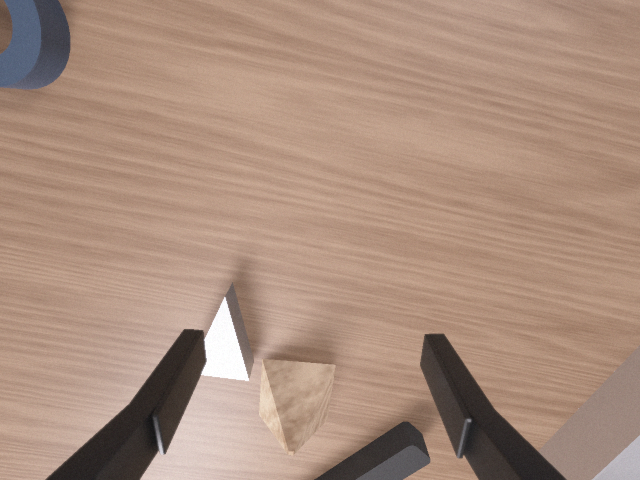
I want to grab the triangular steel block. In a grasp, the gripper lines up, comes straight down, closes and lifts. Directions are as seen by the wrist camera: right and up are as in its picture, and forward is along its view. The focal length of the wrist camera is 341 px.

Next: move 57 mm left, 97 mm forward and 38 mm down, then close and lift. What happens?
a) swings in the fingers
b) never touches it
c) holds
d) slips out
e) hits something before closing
b

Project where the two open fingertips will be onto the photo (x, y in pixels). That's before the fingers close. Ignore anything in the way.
(165, 359) and (280, 360)

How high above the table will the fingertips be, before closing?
23 mm

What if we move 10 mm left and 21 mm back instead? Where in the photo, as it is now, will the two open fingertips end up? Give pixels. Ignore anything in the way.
(140, 370) and (407, 374)

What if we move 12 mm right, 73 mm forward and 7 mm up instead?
(274, 290) and (403, 293)

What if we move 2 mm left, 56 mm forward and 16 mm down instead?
(240, 343) and (383, 345)

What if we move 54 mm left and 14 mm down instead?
(39, 389) and (256, 392)

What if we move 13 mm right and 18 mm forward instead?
(257, 330) and (442, 333)

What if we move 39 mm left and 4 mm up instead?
(84, 333) and (301, 336)

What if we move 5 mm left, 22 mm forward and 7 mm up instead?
(211, 310) and (391, 313)

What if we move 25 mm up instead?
(205, 267) and (421, 271)
